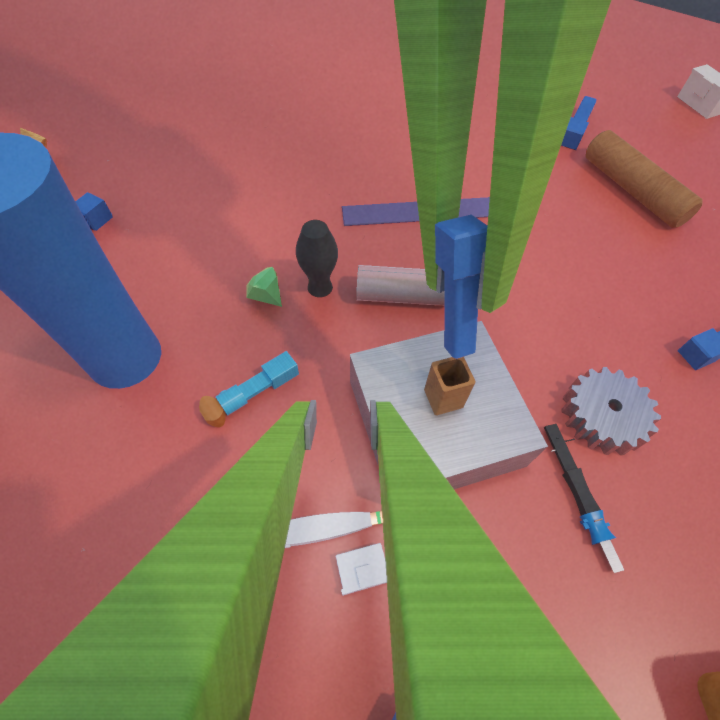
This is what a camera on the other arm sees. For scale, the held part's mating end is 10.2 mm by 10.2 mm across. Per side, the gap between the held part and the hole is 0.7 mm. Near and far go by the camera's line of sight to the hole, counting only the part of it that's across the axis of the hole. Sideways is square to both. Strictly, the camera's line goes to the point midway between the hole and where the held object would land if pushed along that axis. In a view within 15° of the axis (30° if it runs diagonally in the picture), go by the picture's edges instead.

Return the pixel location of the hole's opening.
(453, 372)

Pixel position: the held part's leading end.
(459, 349)

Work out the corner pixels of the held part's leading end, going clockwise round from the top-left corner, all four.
(443, 346), (464, 340), (475, 352), (454, 359)

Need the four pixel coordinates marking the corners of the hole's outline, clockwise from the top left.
(435, 364), (460, 357), (471, 380), (445, 388)

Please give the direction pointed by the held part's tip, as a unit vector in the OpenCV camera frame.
[0.10, 0.78, 0.62]

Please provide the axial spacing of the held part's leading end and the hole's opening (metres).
0.0113 m

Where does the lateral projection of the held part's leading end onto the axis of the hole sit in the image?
(458, 358)

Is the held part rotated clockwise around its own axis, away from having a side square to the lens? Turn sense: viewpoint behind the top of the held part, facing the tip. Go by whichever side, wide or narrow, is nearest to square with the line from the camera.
no

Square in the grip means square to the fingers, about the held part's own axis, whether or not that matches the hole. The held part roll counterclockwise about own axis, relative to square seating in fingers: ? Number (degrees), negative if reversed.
-24.3

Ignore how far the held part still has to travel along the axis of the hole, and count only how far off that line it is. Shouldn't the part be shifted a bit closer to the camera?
Yes

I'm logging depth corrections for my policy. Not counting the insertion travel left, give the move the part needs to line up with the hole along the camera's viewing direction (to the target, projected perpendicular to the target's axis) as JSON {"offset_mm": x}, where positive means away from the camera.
{"offset_mm": -4.4}

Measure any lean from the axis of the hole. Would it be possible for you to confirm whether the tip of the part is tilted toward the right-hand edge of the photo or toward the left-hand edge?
It is tilted toward the right-hand edge.

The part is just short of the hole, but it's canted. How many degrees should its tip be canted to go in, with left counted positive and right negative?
+14.3°

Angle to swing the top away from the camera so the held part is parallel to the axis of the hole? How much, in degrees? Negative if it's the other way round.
-16.7

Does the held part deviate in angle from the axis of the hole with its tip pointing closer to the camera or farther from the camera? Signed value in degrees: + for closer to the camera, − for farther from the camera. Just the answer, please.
16.7

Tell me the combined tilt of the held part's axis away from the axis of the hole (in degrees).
21.9 deg
